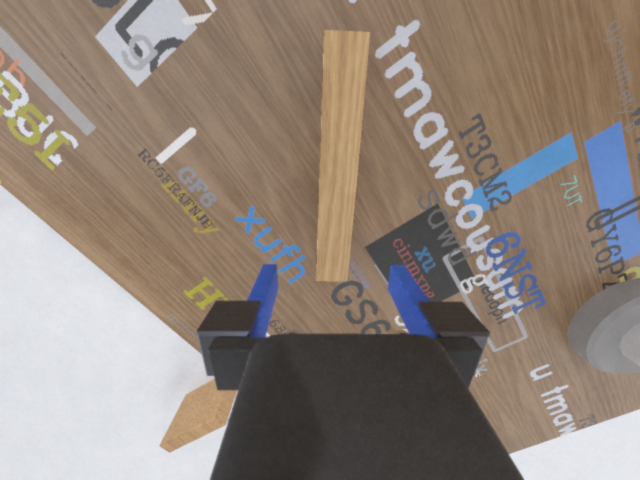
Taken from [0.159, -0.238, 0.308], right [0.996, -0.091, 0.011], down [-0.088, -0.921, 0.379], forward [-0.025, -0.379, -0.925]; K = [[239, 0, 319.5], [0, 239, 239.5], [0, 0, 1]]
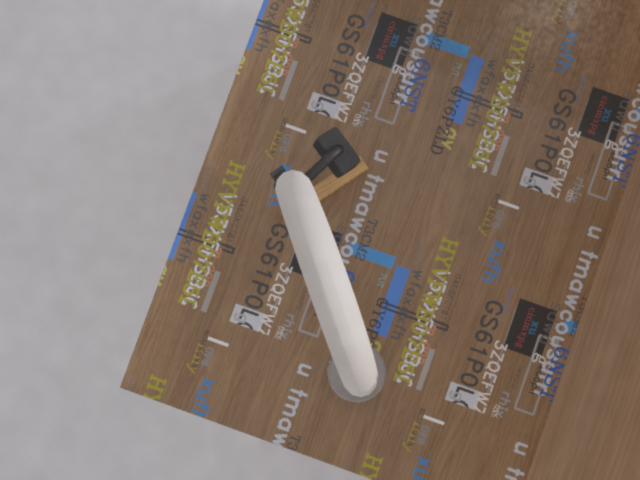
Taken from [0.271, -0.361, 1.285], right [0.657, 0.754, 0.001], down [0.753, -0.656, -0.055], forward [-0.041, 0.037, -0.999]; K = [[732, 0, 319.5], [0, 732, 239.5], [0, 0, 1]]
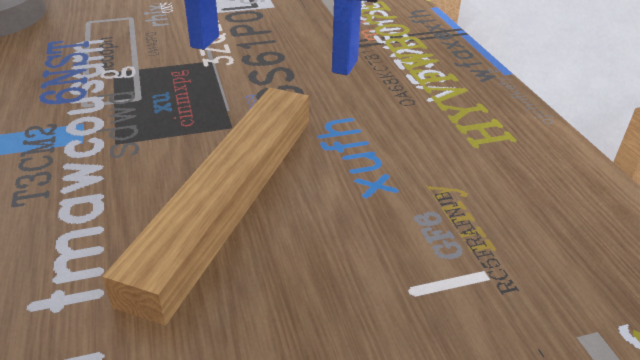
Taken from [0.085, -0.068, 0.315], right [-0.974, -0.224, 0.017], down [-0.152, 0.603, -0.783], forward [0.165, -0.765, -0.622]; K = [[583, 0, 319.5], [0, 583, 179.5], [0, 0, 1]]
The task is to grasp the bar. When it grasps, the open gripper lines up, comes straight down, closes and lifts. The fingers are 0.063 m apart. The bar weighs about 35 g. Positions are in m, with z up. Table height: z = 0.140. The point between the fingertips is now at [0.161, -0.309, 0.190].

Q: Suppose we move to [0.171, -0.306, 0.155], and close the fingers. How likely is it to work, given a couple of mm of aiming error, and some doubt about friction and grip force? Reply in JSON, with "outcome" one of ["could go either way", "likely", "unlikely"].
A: {"outcome": "could go either way"}
